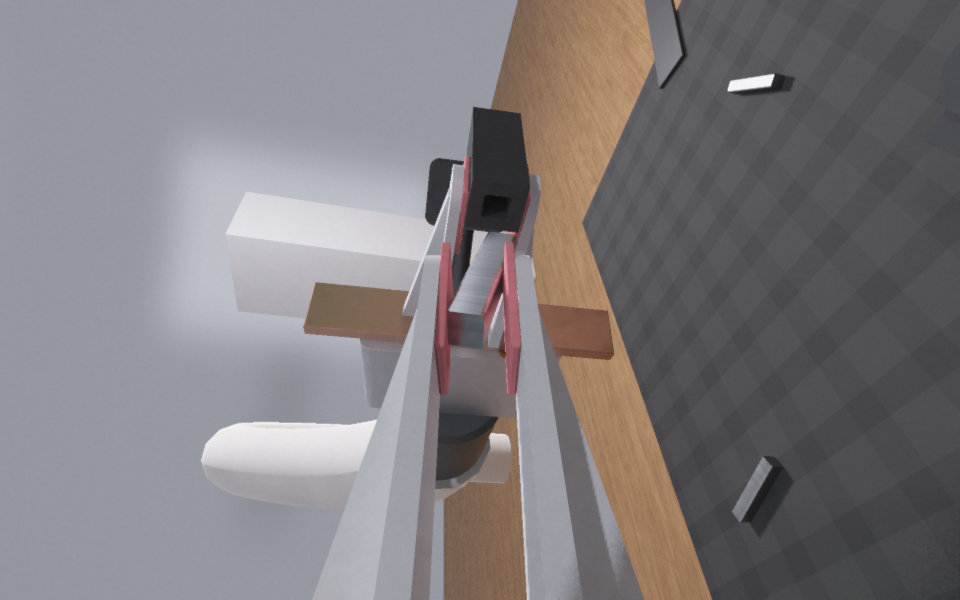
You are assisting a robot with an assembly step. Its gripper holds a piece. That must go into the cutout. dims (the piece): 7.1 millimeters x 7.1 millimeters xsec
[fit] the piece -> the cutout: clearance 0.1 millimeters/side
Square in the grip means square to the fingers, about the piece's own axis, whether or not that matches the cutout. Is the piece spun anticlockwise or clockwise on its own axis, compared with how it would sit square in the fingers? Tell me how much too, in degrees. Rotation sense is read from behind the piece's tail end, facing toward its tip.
2° clockwise
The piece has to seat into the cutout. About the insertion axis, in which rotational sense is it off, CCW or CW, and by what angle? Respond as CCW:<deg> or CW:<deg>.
CCW:8
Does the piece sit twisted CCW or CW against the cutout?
It sits twisted 8° CCW.
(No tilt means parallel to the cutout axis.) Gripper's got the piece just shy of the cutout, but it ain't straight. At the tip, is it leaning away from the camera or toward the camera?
Away
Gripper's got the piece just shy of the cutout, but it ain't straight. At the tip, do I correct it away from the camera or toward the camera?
Toward
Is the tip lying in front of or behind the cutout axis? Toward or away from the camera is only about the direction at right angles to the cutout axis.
In front
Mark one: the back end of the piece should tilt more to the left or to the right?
right
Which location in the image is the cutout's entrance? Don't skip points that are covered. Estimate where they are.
(496, 207)
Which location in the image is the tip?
(500, 246)
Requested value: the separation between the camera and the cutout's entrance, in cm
13.5 cm
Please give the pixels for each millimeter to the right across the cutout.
3.8
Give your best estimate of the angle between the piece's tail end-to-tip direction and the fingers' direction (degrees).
21
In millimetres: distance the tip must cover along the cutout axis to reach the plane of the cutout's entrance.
18.3 mm
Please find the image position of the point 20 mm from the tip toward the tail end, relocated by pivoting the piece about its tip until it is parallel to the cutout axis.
(503, 308)
